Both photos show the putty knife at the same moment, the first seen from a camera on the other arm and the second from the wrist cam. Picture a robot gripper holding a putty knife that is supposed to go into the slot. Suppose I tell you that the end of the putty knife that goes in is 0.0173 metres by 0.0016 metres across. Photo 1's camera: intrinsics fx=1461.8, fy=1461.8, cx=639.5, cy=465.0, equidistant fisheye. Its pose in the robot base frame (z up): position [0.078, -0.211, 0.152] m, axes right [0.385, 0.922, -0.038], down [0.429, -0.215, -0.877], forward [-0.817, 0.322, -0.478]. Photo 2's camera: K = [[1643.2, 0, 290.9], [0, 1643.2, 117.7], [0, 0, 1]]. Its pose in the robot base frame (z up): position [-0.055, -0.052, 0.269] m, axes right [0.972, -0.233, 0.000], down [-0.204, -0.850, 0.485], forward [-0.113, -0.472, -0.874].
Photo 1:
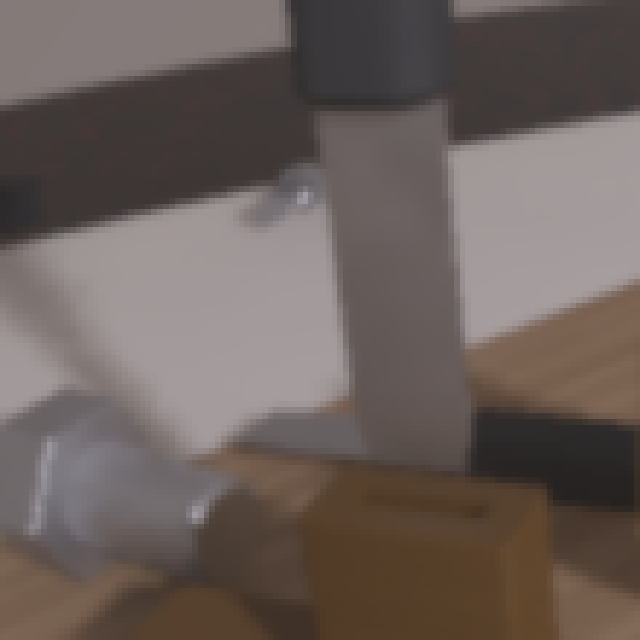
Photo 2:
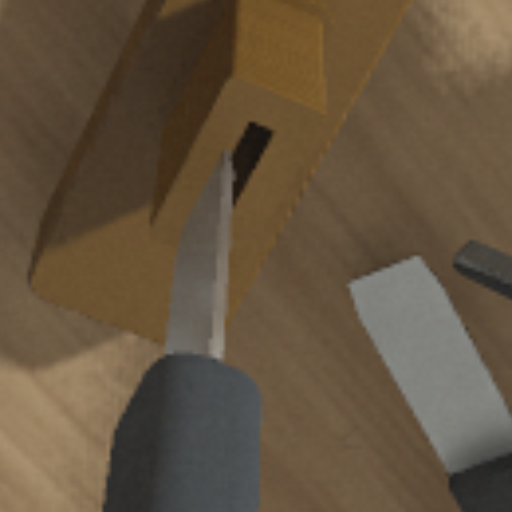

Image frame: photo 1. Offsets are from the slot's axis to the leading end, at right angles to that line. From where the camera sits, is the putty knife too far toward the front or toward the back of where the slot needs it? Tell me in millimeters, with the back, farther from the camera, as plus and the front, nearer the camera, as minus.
+4 mm
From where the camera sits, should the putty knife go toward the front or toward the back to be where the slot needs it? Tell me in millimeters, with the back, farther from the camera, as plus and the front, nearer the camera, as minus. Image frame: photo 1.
-4 mm
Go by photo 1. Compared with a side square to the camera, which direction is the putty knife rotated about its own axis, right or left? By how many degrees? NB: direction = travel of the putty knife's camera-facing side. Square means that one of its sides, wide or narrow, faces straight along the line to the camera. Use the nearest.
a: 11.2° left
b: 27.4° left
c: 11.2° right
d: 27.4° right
b
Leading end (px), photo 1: (418, 466)
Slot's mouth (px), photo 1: (420, 503)
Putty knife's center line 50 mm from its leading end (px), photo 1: (379, 116)
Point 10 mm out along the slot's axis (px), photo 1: (412, 438)
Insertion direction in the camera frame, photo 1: [0.04, 0.88, 0.48]
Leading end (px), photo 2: (206, 188)
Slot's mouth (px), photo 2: (235, 177)
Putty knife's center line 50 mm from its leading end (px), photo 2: (188, 397)
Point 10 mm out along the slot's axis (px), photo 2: (233, 212)
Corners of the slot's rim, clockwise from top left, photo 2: (249, 120), (275, 131), (220, 231), (195, 221)
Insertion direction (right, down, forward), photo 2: [0.00, -0.49, 0.87]
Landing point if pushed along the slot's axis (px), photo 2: (207, 176)
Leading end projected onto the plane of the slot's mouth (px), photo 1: (420, 488)
